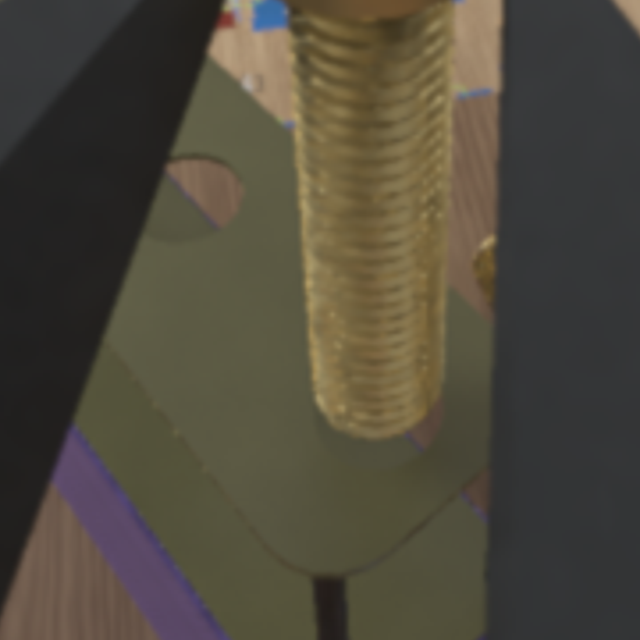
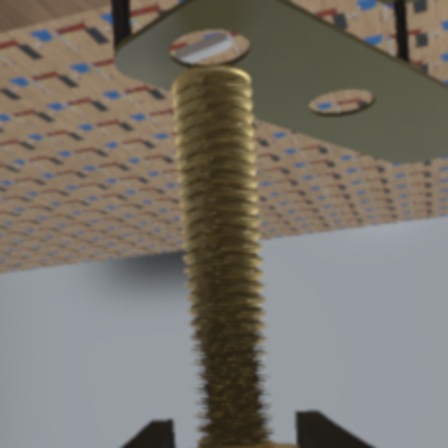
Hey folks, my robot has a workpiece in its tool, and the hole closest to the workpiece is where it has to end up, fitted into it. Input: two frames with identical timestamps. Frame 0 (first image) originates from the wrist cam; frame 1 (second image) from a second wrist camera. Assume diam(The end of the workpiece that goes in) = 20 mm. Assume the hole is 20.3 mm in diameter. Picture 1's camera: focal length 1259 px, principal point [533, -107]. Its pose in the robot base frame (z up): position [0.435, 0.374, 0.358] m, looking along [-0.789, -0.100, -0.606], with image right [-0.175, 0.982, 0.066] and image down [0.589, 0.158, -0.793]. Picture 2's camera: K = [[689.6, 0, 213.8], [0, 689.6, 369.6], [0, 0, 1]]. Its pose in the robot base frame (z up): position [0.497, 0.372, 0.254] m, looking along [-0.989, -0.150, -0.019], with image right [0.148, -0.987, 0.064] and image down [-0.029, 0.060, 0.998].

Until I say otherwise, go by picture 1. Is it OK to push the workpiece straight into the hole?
Yes. It's lined up and straight, so slide it straight in.
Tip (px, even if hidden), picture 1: [378, 381]
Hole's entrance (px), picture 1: [379, 407]
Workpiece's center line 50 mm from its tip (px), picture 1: [374, 167]
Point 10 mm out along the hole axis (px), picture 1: [378, 372]
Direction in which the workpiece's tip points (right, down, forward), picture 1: [-0.06, 0.79, 0.61]
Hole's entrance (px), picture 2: [209, 51]
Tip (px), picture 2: [211, 80]
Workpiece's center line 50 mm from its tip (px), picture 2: [225, 282]
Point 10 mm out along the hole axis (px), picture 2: [212, 91]
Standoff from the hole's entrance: 7.4 mm
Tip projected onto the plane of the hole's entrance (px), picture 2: [209, 51]
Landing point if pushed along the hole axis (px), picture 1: [378, 407]

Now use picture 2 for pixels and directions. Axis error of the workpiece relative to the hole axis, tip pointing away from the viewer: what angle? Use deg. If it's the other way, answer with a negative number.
0
